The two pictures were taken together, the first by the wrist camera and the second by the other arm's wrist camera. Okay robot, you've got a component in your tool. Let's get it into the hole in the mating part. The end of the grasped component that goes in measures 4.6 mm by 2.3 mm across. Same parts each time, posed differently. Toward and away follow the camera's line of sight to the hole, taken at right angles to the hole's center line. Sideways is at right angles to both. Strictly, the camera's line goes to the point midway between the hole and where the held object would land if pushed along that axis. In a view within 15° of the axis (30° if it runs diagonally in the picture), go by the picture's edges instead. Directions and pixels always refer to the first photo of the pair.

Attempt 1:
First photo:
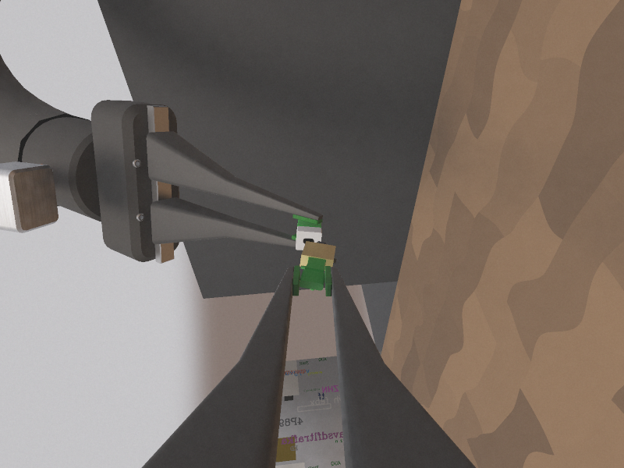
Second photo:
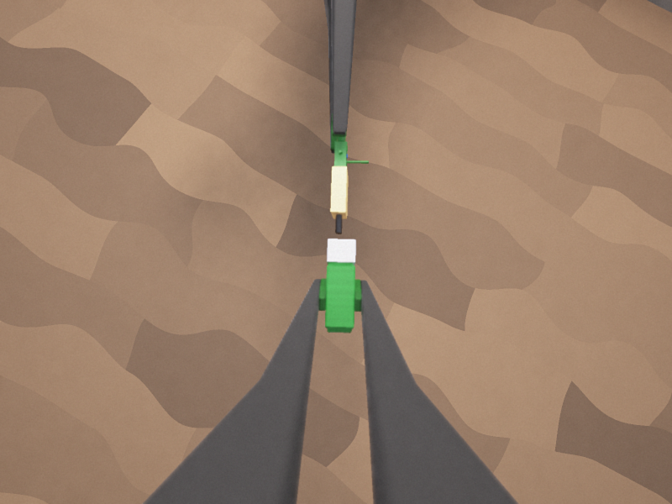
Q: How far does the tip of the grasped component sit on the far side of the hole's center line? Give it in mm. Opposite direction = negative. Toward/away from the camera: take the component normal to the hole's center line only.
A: -0.7

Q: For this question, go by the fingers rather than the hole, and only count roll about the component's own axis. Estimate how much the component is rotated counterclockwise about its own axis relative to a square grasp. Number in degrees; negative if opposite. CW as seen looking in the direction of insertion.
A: -7

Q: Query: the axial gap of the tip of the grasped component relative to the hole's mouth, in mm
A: 5.1 mm

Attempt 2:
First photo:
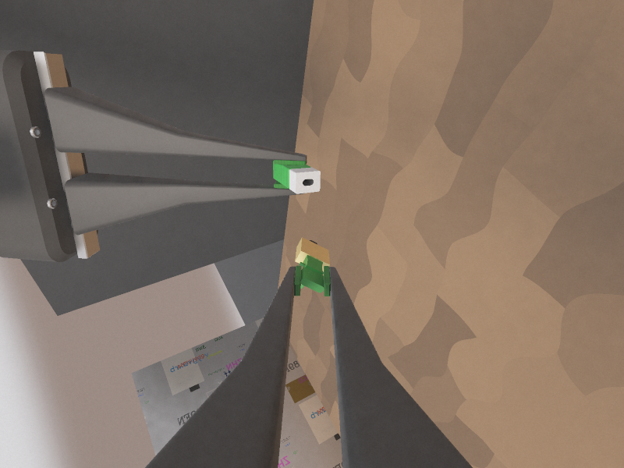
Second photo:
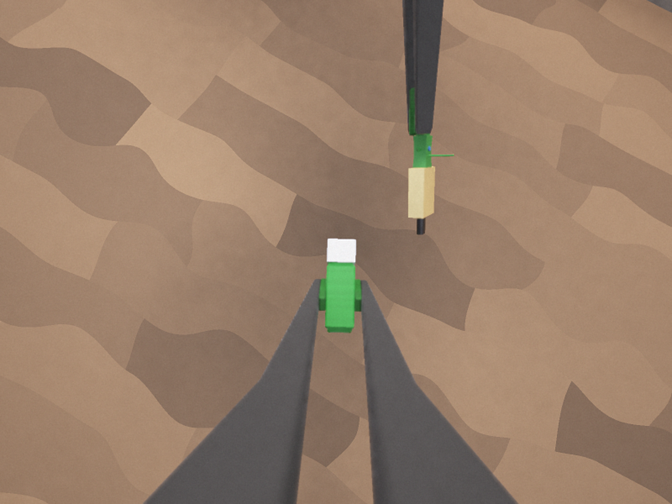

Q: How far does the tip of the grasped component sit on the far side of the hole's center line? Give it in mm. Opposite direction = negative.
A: 17.9

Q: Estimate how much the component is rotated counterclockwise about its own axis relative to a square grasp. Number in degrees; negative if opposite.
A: -27

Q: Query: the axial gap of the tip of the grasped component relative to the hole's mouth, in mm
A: 4.4 mm

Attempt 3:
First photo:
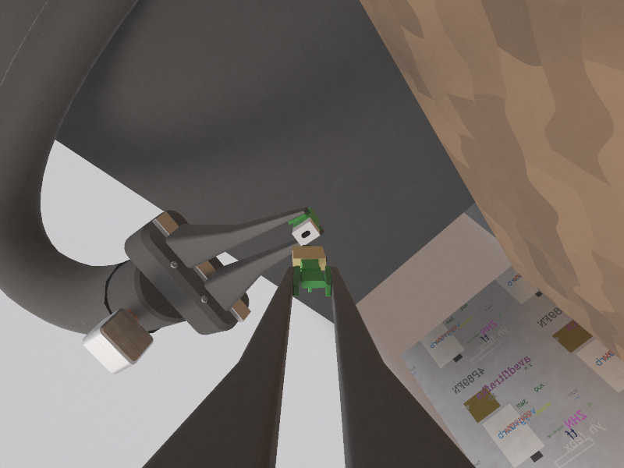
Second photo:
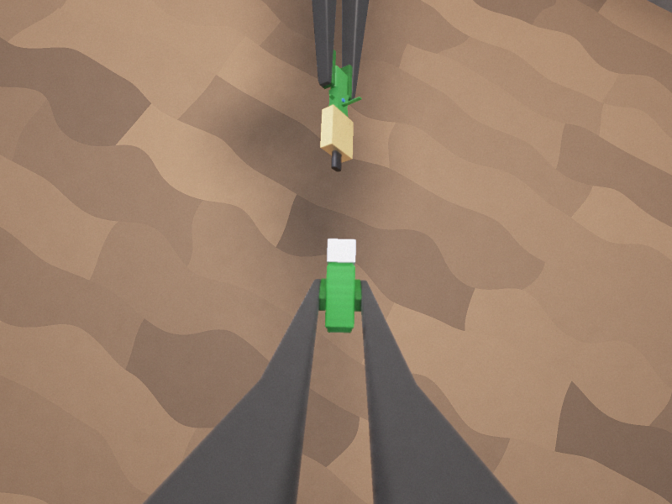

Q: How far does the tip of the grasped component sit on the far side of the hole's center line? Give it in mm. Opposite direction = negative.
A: -3.9

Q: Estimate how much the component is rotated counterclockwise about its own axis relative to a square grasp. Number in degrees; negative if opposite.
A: 0

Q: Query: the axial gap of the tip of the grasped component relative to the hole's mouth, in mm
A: 28.4 mm
